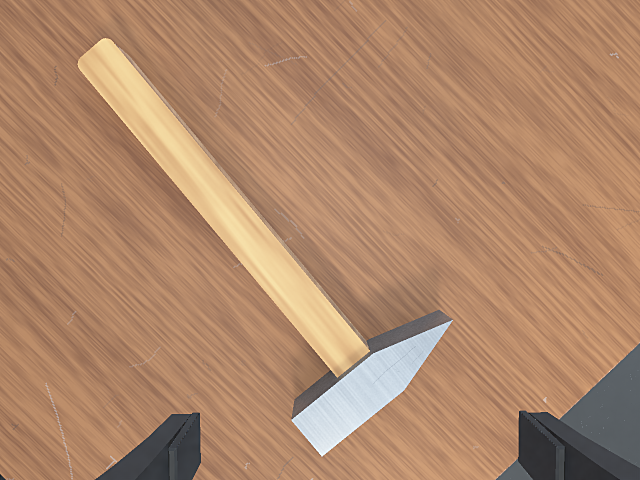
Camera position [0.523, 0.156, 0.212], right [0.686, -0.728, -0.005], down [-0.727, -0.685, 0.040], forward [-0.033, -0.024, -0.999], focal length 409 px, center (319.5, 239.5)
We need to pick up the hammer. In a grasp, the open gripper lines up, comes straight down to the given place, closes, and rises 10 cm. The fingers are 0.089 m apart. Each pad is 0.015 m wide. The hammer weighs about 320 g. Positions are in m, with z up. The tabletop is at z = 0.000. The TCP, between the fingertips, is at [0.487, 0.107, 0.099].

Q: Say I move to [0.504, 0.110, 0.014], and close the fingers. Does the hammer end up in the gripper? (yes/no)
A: no
